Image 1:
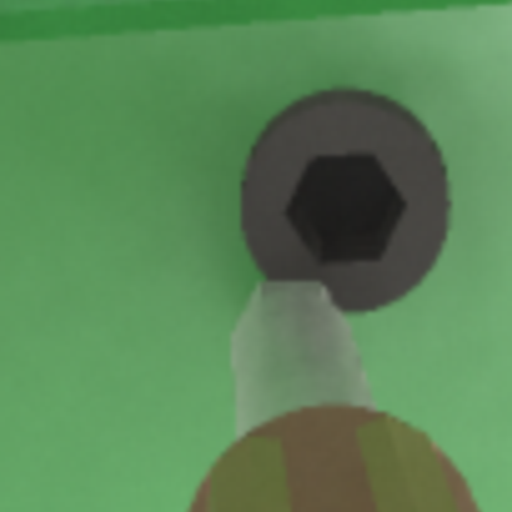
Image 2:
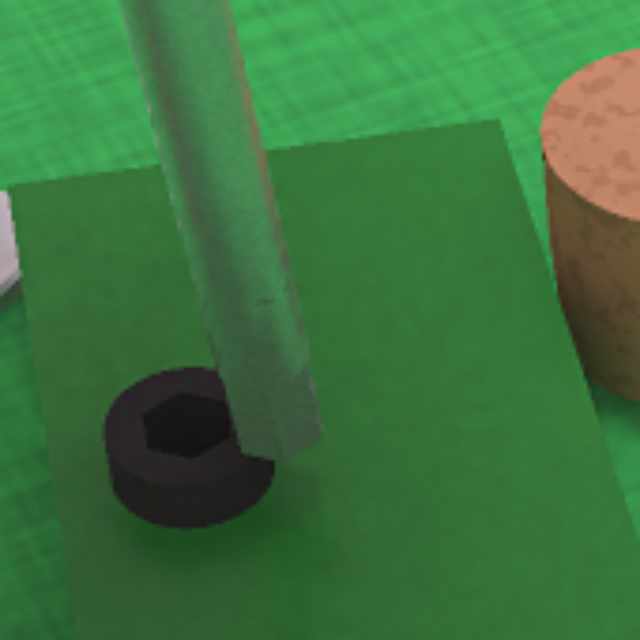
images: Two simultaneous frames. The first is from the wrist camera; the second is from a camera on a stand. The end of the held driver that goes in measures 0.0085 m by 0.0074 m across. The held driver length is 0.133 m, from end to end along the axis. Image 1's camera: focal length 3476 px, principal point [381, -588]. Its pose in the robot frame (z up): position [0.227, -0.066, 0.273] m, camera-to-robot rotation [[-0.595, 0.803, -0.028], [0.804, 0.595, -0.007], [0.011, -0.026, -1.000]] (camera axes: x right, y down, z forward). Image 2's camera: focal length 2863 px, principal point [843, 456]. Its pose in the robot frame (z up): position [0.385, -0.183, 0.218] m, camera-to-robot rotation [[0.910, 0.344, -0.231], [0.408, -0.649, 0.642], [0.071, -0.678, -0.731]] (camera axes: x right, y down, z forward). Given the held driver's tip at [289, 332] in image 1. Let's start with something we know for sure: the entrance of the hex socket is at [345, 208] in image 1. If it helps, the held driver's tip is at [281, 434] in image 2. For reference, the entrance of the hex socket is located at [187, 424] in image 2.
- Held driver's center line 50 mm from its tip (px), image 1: [312, 455]
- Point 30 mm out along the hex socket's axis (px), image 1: [345, 304]
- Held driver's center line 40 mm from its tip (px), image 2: [197, 94]
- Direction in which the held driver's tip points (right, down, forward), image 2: [0.03, 0.69, 0.72]
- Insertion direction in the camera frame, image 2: [-0.07, 0.68, 0.73]
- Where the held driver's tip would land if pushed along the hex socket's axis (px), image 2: [283, 445]
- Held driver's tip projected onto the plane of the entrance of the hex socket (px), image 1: [289, 327]
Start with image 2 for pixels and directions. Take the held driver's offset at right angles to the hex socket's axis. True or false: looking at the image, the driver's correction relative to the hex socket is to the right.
False
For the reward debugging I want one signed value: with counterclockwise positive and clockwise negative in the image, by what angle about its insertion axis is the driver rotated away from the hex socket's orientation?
-4°
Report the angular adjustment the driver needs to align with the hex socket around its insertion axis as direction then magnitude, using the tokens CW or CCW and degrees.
CCW 4
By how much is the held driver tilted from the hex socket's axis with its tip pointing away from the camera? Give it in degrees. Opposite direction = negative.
-2
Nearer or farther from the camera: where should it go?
farther
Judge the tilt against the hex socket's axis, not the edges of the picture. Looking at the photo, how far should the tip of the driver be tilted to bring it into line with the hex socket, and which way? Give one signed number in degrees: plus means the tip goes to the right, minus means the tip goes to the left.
-5°
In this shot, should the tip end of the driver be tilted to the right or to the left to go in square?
It should be tilted to the left.
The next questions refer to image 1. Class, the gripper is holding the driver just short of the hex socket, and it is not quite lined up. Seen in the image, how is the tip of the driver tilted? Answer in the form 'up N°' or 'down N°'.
down 5°
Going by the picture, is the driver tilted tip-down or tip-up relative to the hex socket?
tip-down
